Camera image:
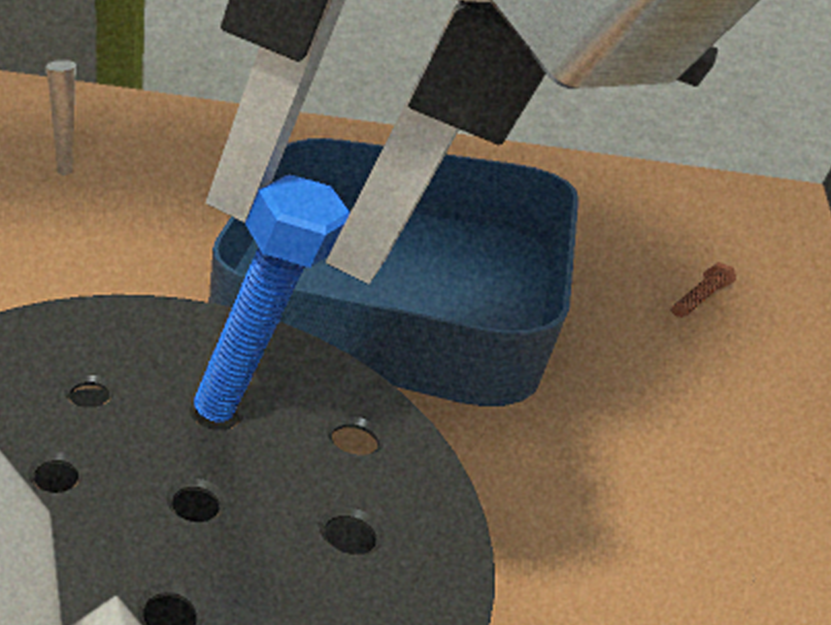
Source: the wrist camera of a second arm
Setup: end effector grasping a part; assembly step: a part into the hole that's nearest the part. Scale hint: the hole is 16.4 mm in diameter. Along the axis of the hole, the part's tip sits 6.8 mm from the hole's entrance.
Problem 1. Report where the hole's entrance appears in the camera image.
[216, 412]

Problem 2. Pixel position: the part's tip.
[213, 406]

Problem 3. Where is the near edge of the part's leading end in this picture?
[212, 420]

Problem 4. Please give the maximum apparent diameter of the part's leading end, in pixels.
39 px

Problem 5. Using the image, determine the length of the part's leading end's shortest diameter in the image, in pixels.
27 px

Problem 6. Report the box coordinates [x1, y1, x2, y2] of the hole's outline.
[195, 398, 238, 426]

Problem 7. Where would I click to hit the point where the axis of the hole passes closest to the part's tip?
[217, 398]

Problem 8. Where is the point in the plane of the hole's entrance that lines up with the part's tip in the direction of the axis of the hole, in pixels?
[212, 419]

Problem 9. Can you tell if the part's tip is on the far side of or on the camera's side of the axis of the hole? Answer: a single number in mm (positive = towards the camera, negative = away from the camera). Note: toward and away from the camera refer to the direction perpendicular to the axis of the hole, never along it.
4.8

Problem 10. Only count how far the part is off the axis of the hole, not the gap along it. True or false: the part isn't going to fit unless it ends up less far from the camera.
False

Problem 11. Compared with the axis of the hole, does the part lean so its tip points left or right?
Left

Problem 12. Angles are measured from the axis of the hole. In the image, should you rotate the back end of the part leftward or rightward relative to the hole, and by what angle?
Leftward, 13°

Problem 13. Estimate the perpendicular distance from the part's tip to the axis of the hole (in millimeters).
4.9 mm

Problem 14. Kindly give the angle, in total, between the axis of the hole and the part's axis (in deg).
14°
